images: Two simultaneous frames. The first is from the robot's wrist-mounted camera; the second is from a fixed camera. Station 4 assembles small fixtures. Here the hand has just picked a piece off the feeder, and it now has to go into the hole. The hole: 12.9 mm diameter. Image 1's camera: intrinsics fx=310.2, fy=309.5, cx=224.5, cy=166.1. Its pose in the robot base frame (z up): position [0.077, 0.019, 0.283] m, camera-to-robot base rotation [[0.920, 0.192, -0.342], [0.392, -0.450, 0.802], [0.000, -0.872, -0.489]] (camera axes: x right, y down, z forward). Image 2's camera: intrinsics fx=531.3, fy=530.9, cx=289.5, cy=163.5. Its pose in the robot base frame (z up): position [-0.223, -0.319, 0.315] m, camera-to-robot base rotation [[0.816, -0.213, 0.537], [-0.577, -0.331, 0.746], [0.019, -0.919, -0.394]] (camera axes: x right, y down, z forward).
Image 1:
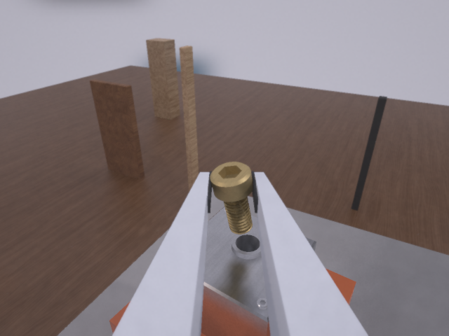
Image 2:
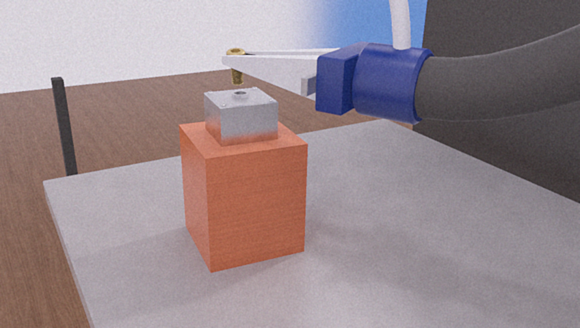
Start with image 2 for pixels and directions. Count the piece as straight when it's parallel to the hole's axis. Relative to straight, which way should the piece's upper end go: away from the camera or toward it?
Its upper end should go away from the camera.
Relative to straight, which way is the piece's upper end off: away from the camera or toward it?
Its upper end is off toward the camera.
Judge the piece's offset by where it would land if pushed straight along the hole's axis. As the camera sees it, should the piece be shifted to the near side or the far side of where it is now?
the far side
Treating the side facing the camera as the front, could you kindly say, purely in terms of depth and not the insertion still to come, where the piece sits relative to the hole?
In front of it
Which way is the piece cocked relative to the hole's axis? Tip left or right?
Right
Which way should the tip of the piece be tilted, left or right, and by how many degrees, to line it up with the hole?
Left, 3 degrees
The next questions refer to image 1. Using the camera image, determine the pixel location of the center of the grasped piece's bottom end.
(241,226)
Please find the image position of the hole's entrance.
(247,243)
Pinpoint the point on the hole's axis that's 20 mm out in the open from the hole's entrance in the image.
(249,212)
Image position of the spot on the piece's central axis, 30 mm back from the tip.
(231,179)
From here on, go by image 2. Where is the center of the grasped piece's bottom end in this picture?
(237,83)
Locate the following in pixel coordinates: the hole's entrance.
(240,93)
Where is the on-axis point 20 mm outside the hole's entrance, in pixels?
(239,73)
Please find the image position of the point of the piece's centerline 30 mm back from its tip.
(235,54)
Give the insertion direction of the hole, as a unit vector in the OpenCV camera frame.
[-0.02, 0.92, 0.39]
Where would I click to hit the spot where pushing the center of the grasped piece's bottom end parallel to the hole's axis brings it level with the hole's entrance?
(237,93)
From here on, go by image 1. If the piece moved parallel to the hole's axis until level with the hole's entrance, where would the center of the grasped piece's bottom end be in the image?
(240,242)
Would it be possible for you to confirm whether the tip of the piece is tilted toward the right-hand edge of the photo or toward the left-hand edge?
It is tilted toward the right-hand edge.
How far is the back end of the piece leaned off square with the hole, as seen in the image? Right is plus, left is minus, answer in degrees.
-10°
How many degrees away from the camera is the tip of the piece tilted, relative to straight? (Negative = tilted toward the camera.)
5°
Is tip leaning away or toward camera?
away
